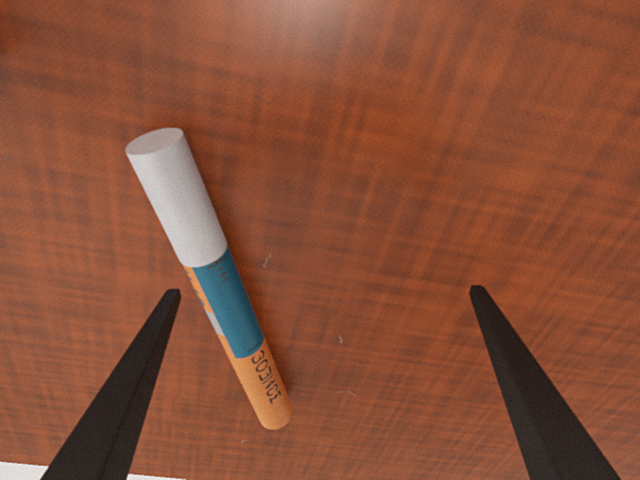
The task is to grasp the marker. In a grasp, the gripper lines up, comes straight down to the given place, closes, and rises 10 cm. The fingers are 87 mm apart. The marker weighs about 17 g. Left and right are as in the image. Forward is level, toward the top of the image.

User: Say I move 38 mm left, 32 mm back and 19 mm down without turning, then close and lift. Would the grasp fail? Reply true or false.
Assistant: false
